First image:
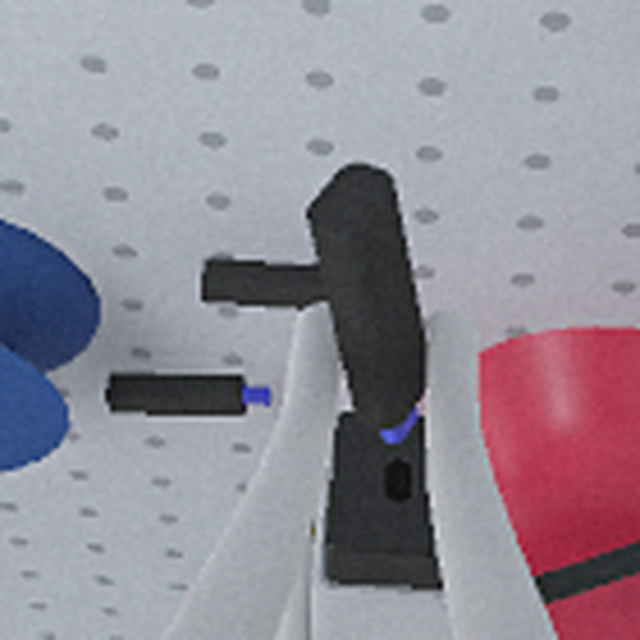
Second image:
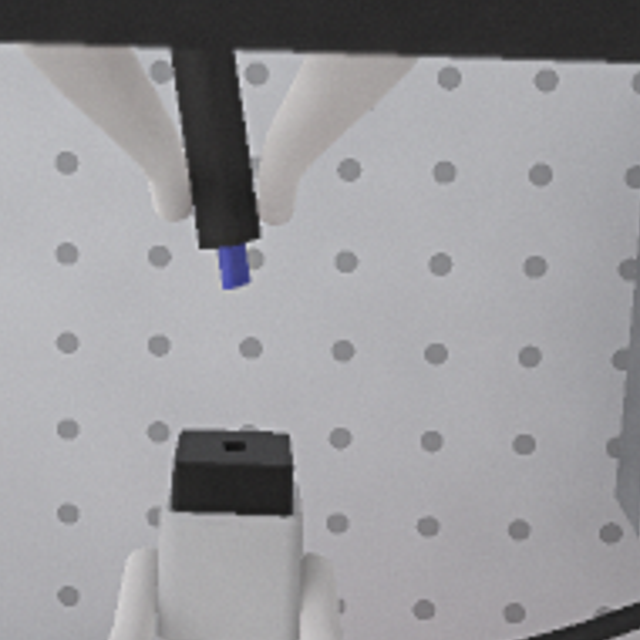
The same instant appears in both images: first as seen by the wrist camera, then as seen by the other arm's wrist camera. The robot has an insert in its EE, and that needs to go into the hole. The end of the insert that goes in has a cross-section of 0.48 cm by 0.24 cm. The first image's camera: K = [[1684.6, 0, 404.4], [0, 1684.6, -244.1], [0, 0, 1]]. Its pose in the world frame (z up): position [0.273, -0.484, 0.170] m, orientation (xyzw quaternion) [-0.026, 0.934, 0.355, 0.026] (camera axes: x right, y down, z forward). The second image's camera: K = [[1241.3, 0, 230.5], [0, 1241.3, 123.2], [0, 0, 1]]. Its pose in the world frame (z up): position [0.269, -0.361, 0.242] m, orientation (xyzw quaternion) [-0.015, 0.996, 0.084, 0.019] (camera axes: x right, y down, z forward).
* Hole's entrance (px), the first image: [398, 479]
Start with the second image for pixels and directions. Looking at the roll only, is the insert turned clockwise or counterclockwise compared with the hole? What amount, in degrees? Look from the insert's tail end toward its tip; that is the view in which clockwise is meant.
Can't tell exactly from this view: probably between 40 degrees clockwise and 10 degrees clockwise. A closer look or another angle would help.
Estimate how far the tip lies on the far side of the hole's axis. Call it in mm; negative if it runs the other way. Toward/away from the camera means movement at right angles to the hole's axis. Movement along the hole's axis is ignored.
-10
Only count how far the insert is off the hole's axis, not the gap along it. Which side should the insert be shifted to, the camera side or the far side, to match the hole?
The far side, 10 mm.
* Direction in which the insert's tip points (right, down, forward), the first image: [0.14, 0.84, 0.53]
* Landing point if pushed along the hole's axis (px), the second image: [231, 465]
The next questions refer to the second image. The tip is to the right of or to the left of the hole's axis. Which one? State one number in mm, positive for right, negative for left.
0
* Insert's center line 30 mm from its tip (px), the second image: [204, 61]
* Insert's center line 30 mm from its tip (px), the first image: [357, 228]
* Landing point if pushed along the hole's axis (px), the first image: [392, 559]
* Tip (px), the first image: [400, 425]
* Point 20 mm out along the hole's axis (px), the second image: [239, 303]
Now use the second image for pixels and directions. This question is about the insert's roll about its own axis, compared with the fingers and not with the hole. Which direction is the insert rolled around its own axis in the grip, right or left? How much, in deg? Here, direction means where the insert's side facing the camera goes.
Hard to tell from this view: probably between 57 degrees left and 26 degrees left. A closer look or another angle would help.
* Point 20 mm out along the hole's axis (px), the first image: [405, 368]
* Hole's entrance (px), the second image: [234, 445]
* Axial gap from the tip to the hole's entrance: 24 mm
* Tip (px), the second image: [237, 286]
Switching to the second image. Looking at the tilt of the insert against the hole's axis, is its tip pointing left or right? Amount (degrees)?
Right, 10 degrees
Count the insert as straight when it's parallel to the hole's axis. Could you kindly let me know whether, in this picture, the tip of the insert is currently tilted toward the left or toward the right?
The tip is tilted toward the right.
